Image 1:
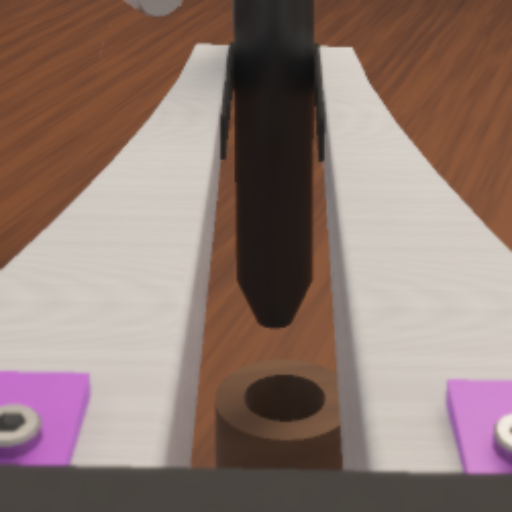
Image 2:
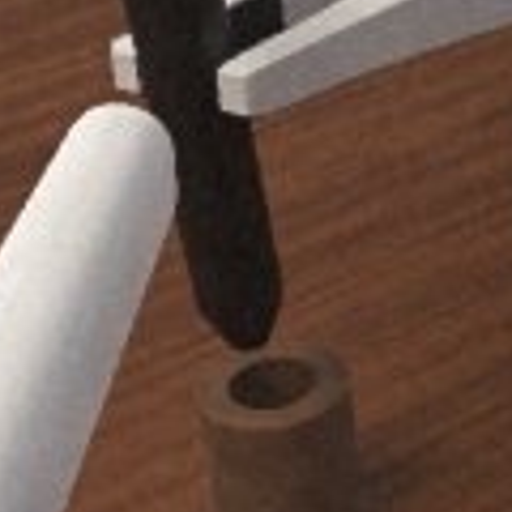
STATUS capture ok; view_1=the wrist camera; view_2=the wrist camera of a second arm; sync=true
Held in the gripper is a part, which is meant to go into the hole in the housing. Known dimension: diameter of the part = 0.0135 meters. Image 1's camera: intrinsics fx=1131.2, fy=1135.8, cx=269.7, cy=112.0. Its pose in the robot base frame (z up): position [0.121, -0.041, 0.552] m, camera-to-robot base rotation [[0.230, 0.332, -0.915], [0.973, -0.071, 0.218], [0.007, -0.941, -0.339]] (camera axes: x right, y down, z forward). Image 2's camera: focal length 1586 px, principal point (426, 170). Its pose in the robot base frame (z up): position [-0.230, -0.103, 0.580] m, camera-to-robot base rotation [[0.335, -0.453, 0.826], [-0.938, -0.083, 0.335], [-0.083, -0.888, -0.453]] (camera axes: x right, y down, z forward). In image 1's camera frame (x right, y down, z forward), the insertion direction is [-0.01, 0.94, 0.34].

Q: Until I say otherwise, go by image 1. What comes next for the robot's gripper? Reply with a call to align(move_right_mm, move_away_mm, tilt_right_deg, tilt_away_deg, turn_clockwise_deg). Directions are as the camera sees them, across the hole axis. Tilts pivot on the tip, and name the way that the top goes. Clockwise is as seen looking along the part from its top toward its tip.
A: align(1.9, -5.5, 1, -5, 0)
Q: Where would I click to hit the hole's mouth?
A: (284, 397)
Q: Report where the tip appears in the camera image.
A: (274, 320)
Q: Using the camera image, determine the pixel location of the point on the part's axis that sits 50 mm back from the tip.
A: (273, 43)
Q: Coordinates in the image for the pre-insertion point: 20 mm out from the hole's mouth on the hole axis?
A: (286, 296)
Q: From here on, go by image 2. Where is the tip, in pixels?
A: (249, 339)
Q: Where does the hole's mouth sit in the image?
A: (272, 383)
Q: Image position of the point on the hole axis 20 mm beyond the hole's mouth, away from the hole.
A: (256, 275)
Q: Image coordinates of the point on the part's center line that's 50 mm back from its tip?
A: (185, 49)
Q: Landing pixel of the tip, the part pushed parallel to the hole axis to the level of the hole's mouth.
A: (260, 404)
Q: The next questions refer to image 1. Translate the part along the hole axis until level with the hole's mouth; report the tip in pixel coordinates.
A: (274, 379)
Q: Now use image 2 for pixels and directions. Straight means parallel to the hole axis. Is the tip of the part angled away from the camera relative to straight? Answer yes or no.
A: yes
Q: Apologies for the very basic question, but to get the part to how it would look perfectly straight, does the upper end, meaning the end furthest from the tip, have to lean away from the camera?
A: Yes
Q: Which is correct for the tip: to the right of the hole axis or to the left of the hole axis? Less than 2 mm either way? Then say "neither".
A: left
